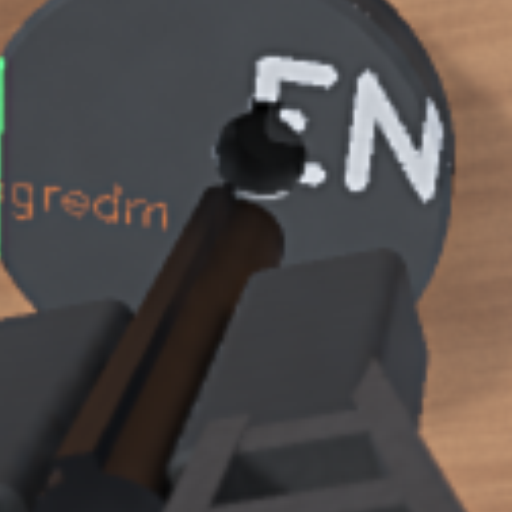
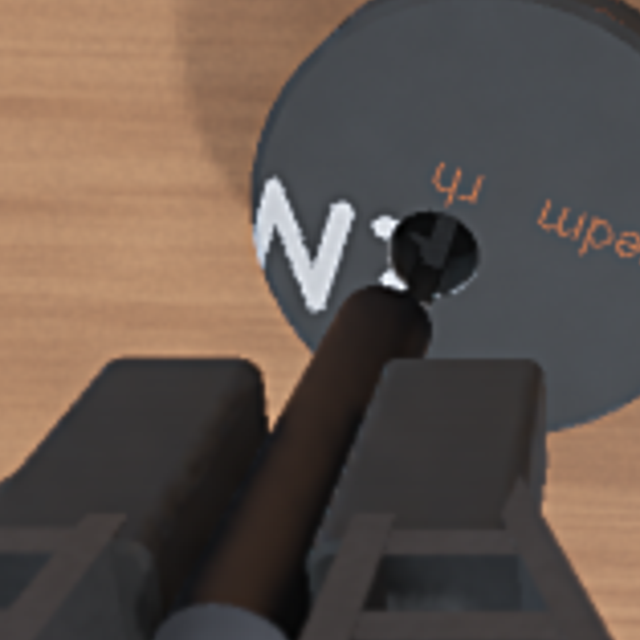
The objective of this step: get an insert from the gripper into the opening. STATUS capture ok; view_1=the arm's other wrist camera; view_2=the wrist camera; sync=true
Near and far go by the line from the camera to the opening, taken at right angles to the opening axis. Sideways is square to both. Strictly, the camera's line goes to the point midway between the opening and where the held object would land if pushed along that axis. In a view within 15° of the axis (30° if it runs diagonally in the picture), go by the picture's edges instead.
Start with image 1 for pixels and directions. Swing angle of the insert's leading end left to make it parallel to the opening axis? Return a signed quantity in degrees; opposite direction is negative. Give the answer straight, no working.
0

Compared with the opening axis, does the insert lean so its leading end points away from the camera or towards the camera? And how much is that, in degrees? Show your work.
Leading end at (236, 243)
30 mm back along its center line: (146, 444)
If it were straight, that would be at (138, 454)
The difference has a component of 11.6 px towards the camera
At about 14.59 px/mm, that's 11.6 / 14.59 = 0.8 mm
Its back end leans asin(0.8 / 30) = 2° that way, so its leading end points away from the camera
Answer: Away, 2 deg

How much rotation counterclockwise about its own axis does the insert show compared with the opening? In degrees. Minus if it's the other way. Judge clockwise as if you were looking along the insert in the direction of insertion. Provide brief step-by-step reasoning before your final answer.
Across its leading end, its midline runs from (190, 252) to (283, 233)
Matched to the opening, that would run from (188, 236) to (284, 250)
So it's rolled about 21° counterclockwise
Answer: 21
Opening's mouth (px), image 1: (260, 156)
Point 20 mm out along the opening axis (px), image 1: (215, 245)
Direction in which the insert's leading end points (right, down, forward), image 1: [-0.01, -0.33, 0.94]
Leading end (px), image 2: (384, 328)
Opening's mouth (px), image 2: (432, 254)
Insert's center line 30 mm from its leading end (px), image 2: (274, 558)
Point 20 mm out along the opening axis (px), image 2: (392, 352)
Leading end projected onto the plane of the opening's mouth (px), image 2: (421, 244)
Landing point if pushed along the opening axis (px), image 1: (273, 164)
